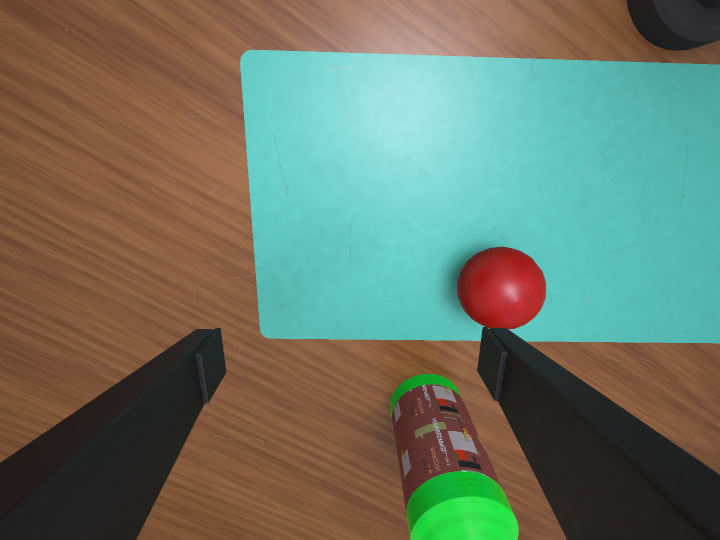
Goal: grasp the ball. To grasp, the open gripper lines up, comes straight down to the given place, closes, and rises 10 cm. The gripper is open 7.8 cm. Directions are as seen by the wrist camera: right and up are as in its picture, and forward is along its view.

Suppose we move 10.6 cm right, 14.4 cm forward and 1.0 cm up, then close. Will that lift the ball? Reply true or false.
true
